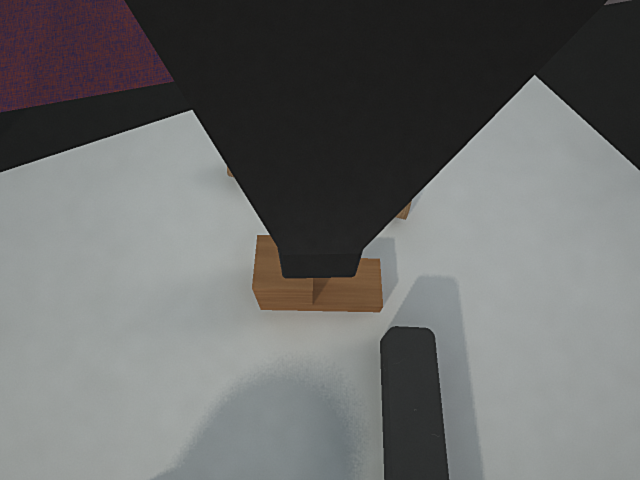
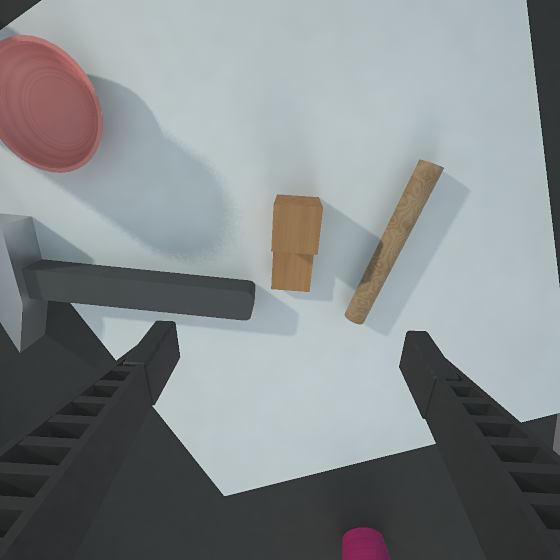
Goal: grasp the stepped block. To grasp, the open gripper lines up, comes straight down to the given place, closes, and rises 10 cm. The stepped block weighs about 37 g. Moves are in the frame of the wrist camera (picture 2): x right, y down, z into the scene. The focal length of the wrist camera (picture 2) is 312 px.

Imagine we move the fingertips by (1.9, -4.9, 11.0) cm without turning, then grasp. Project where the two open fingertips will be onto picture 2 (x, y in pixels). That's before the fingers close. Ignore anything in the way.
(252, 245) and (368, 249)

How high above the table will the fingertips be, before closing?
3.0 cm

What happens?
It's held firmly, and lifts cleanly.

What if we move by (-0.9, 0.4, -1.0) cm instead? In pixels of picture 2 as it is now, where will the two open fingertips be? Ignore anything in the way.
(143, 355) and (386, 366)

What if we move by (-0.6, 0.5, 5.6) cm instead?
(199, 330) and (351, 336)

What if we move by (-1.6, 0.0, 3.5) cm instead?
(169, 326) and (341, 333)

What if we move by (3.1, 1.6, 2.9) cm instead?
(263, 361) and (444, 369)

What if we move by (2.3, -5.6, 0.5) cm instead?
(240, 197) and (456, 202)

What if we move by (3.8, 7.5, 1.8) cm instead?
(277, 500) and (472, 511)

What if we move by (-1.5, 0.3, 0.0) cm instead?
(139, 348) and (361, 358)

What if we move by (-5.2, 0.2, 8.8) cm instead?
(143, 318) and (270, 323)
